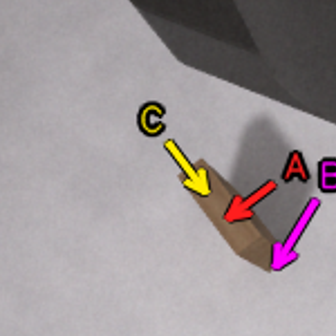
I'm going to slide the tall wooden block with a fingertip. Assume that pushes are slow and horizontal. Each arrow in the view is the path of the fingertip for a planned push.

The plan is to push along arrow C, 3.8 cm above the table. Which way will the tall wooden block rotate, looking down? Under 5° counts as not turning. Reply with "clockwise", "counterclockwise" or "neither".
neither
